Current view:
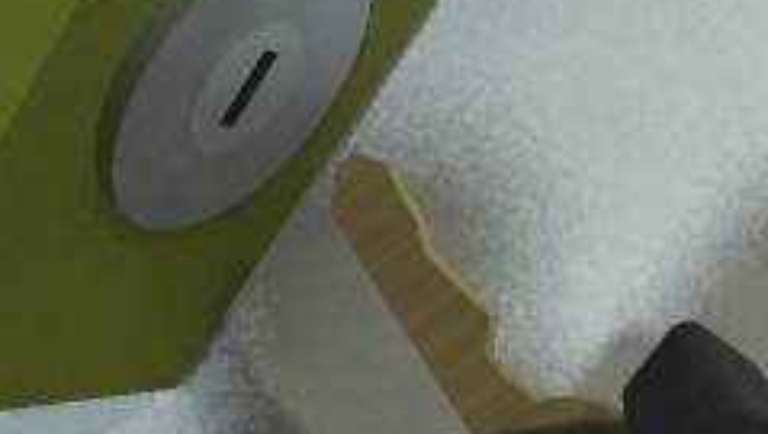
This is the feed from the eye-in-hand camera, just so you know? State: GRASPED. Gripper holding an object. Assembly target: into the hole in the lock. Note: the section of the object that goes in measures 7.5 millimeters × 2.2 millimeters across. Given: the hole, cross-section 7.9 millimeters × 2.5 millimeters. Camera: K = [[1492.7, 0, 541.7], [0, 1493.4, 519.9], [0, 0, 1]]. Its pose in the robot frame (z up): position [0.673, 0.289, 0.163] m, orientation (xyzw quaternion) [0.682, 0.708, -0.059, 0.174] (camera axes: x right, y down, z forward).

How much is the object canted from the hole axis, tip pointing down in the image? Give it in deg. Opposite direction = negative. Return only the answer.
-17
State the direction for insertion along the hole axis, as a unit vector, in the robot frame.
[-0.61, -0.79, 0.00]
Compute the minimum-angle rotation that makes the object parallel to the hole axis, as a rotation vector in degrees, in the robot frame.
[0, 0, 17]
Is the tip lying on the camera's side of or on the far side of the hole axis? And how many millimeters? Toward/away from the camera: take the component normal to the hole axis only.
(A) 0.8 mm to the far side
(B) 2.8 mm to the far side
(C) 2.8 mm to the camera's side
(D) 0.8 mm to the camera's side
B
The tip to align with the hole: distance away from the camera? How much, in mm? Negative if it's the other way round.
-2.8
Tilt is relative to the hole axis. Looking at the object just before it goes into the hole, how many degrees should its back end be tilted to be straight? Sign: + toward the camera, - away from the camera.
+5°
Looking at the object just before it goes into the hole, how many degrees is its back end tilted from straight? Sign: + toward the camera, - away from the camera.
-5°
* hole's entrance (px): (248, 88)
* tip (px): (348, 161)
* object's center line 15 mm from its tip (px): (439, 303)
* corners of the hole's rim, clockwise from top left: (264, 48), (279, 53), (232, 127), (217, 124)
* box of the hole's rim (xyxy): [217, 48, 279, 127]
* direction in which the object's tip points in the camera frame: [-0.54, -0.84, 0.04]
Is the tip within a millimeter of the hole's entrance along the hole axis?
no
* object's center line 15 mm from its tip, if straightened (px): (473, 268)
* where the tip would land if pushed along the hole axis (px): (266, 90)
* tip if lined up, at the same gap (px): (331, 160)
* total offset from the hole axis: 3.0 mm
